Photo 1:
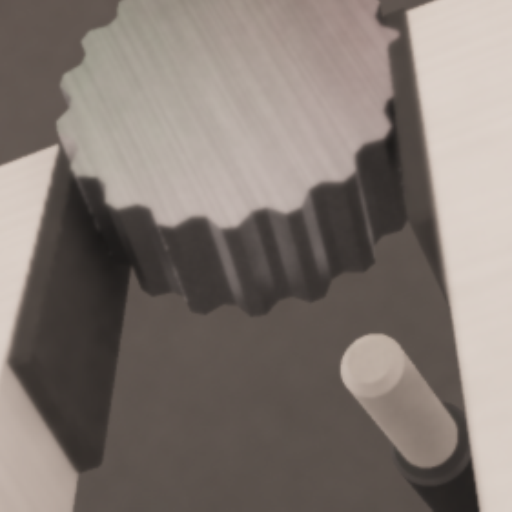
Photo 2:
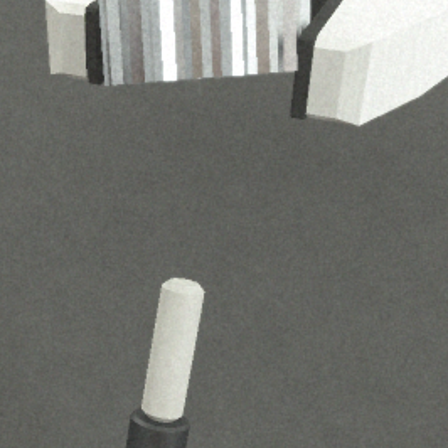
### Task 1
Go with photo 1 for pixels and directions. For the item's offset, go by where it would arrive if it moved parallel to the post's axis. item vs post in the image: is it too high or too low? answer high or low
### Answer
high
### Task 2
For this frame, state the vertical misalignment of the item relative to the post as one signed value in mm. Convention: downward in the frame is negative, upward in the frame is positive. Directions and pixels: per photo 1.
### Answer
+5.2 mm
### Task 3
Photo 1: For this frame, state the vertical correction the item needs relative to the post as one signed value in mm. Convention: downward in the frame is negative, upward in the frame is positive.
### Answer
-5.2 mm
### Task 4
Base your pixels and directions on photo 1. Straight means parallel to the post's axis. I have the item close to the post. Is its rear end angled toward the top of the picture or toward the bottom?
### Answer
Top
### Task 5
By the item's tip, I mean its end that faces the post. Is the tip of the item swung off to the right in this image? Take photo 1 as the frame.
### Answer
No.
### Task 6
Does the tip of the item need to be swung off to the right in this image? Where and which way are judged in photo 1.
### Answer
Yes.
